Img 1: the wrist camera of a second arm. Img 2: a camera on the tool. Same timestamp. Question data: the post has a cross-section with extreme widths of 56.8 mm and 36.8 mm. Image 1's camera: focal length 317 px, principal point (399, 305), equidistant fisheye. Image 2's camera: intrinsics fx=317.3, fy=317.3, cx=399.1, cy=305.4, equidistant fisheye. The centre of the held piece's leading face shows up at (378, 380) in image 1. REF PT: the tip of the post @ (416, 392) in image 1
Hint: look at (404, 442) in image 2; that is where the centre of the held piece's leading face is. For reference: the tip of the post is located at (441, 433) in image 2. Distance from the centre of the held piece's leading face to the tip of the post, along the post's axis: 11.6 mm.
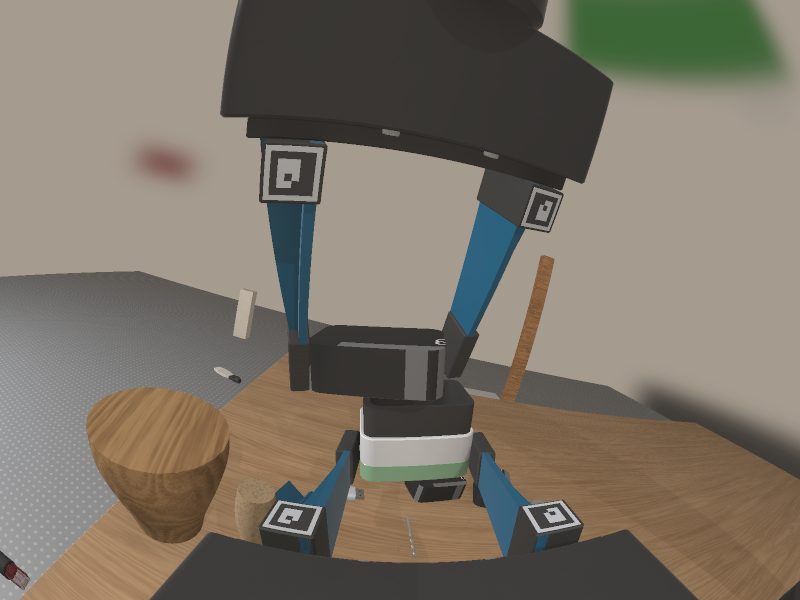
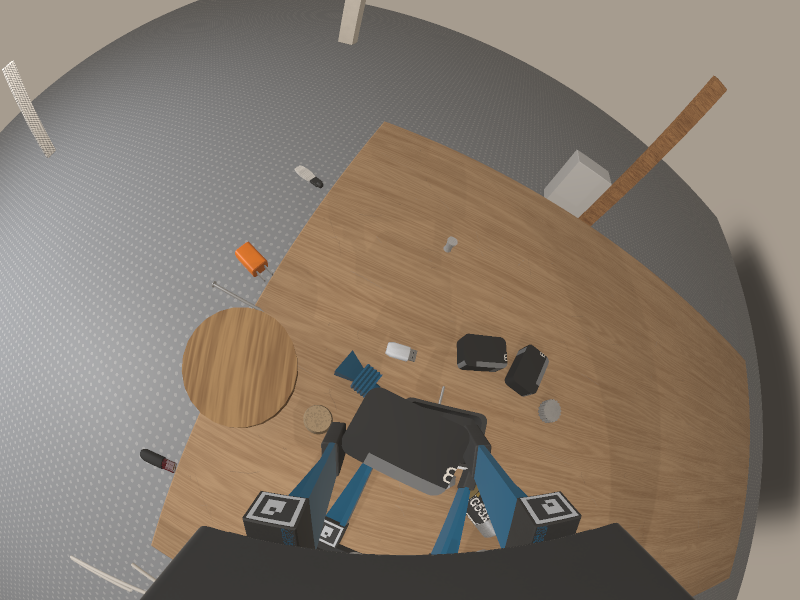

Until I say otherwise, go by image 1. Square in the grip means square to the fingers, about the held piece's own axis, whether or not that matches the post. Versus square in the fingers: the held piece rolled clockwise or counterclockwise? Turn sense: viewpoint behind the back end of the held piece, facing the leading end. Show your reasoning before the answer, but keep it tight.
Across its leading end, its midline runs from (319, 375) to (441, 383)
Square in the fingers, that would run from (316, 386) to (435, 373)
So it's rolled about 26° clockwise
Answer: clockwise
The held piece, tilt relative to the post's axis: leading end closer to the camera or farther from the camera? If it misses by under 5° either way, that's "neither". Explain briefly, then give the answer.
If it were straight, the held piece would be seen about 68° from end-on
It's seen about 68° from end-on
Its back end leans 68 - 68 = 0°
Answer: neither
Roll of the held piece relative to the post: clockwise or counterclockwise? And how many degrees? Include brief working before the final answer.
Across its leading end, its midline runs from (319, 375) to (441, 383)
Matched to the post, that would run from (316, 380) to (440, 378)
So it's rolled about 12° clockwise
Answer: clockwise, 12°
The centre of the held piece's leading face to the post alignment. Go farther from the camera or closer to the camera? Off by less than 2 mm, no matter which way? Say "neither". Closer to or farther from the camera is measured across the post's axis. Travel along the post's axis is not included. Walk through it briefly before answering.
Leading end at (378, 380), post at (416, 392)
Gap along the axis ≈ 11.6 mm
Pushed straight on, it lands at (378, 401)
Its miss has a component of 11.3 px closer to the camera
Scale that way ≈ 0.79 px/mm
Offset = 11.3 / 0.79 = 14.3 mm
Answer: farther
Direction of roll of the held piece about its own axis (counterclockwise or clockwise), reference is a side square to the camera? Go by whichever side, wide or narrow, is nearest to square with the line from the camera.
clockwise
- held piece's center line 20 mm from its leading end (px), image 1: (379, 340)
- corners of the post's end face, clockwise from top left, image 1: (363, 379), (457, 379), (477, 404), (363, 407)
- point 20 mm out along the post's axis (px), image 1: (418, 357)
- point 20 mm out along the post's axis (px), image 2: (446, 431)
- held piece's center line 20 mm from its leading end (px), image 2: (405, 441)
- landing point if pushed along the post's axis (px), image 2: (404, 442)
